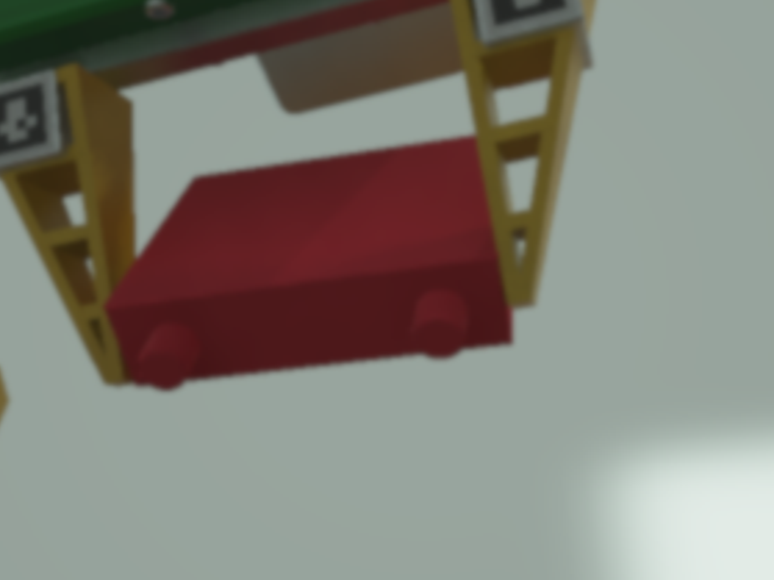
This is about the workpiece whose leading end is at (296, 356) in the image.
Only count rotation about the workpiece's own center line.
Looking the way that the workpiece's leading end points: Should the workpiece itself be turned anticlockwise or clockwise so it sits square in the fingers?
Clockwise
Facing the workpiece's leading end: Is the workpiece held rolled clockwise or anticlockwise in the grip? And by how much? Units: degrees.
5° clockwise
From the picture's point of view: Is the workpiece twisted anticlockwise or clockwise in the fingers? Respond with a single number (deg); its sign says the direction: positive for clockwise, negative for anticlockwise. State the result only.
5
